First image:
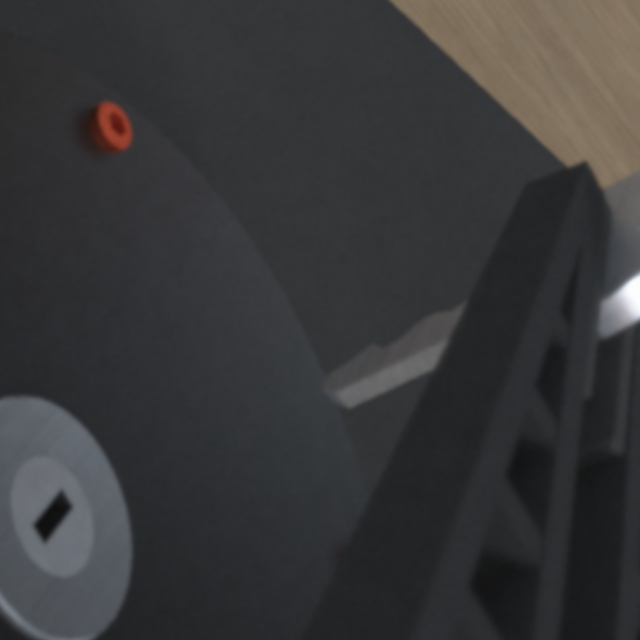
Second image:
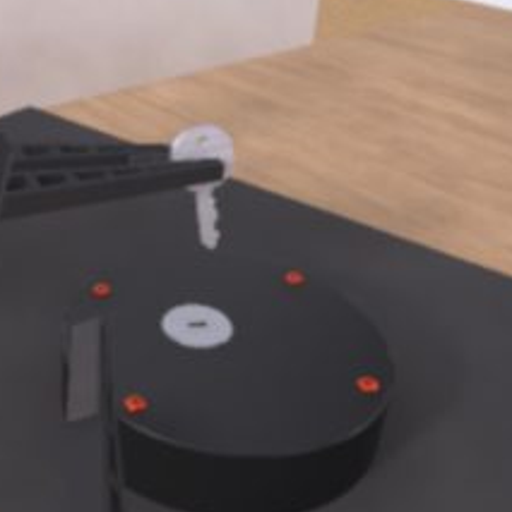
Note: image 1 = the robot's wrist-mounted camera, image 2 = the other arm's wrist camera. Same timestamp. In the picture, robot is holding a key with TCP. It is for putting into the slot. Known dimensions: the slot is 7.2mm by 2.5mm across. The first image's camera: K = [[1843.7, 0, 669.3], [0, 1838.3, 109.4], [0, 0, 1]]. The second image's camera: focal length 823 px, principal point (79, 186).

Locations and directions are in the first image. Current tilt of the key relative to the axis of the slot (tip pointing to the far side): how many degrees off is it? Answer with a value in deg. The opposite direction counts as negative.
11
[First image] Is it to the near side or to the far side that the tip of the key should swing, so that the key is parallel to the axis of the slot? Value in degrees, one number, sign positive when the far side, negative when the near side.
-11
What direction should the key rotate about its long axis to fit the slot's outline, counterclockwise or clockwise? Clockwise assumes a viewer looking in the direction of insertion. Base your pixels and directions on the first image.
clockwise
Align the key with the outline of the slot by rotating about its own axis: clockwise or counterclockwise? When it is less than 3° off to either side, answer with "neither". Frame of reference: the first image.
clockwise
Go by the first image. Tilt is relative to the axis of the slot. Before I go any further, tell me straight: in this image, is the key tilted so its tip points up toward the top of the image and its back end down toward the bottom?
No
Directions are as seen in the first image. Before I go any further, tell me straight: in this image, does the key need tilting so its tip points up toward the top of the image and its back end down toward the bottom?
Yes
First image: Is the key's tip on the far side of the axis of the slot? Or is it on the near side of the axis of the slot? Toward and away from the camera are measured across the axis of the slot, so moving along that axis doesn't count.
far side
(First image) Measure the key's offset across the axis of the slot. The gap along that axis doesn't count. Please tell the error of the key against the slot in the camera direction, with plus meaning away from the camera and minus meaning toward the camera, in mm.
+2 mm
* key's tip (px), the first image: (331, 389)
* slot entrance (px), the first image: (53, 516)
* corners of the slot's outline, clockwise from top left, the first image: (61, 488), (73, 507), (44, 545), (31, 525)
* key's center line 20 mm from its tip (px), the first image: (483, 316)
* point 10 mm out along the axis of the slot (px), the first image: (132, 486)
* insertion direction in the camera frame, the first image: [-0.90, 0.36, 0.24]
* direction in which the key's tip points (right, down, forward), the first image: [-0.81, 0.41, 0.42]
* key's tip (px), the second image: (211, 247)
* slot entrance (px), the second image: (197, 324)
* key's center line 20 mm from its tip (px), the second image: (206, 197)
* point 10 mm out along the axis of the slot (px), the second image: (199, 303)
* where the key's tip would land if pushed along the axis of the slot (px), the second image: (203, 322)
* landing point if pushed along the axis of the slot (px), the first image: (58, 493)
